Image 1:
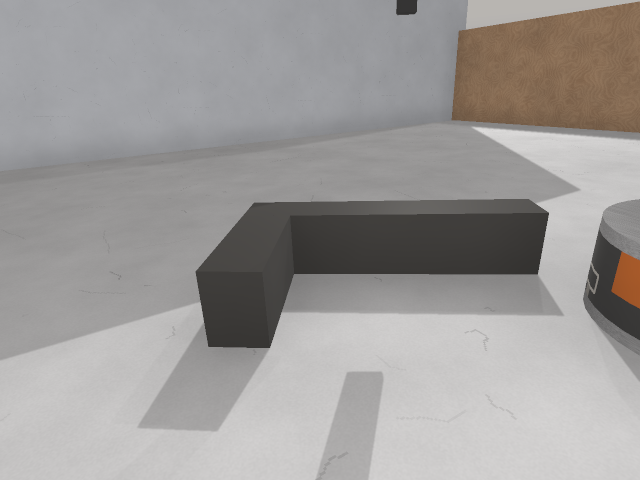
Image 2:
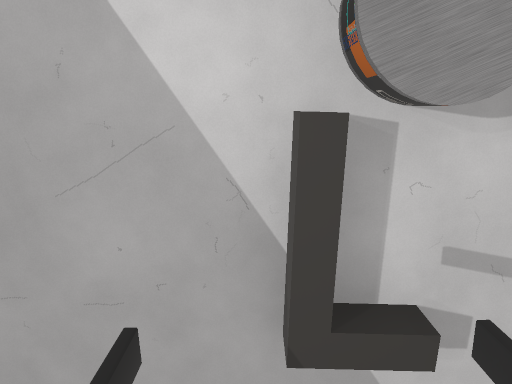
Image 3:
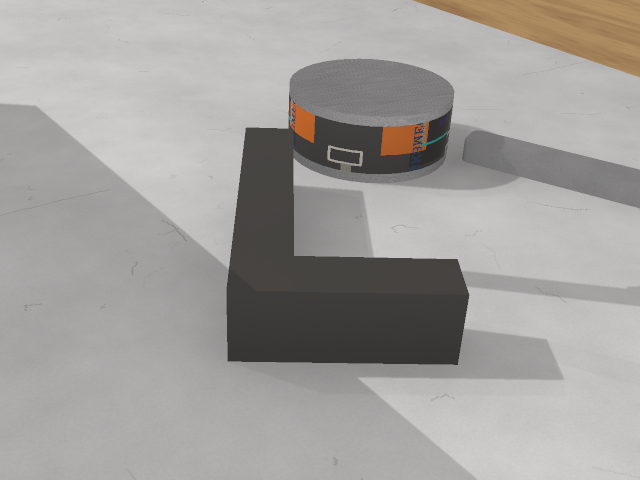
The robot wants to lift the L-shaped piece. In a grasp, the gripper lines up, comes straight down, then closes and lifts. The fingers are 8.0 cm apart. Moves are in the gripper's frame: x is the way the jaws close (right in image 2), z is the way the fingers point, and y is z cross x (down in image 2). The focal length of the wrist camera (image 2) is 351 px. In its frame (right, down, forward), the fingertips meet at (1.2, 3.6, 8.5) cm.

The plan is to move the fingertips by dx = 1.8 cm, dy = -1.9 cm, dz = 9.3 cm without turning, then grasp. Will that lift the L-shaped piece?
Yes
